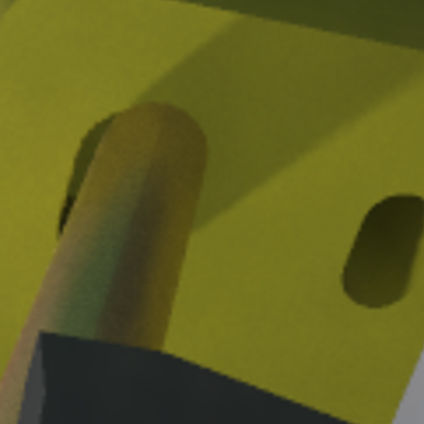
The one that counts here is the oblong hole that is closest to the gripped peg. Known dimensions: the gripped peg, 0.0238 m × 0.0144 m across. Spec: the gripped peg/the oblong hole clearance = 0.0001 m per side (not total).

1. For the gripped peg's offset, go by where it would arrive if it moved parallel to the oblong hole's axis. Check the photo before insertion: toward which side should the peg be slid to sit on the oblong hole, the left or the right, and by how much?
The left, 3.0 mm
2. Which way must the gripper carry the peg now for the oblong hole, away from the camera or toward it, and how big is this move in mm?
Away from the camera, 1.4 mm.
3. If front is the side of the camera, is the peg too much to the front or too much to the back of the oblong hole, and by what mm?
Too much to the front, 1.4 mm.
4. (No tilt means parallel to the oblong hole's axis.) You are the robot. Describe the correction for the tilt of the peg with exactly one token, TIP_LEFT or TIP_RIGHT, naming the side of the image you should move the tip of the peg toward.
TIP_LEFT
